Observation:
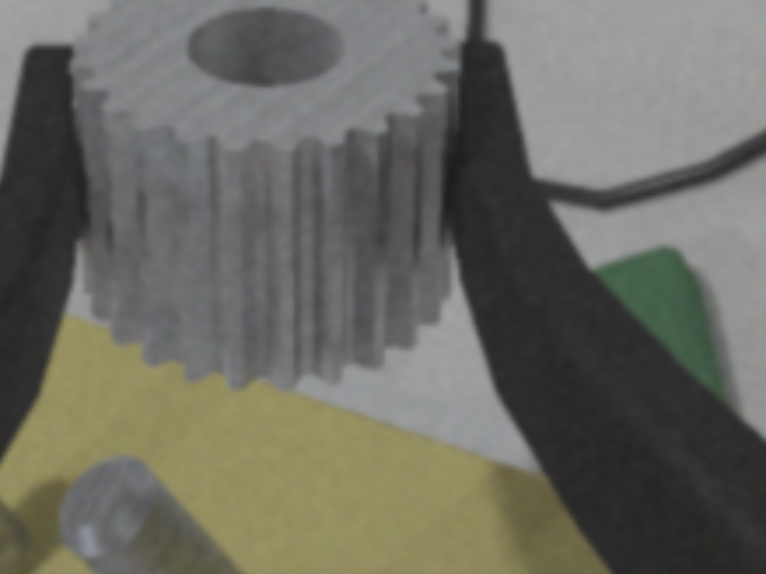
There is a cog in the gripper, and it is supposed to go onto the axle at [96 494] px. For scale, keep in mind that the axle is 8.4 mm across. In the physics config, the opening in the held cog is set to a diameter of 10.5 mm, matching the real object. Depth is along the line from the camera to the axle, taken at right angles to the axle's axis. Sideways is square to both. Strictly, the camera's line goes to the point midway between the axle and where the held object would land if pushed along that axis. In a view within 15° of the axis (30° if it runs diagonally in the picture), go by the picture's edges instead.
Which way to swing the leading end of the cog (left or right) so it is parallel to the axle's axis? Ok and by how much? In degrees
30° right

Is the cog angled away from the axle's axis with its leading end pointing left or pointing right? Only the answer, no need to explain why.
Left
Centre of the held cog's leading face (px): x=267, y=271
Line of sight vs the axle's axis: 45°
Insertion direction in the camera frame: [0.46, 0.71, 0.54]
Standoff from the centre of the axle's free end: 16.6 mm
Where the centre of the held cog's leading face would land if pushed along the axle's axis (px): x=369, y=402
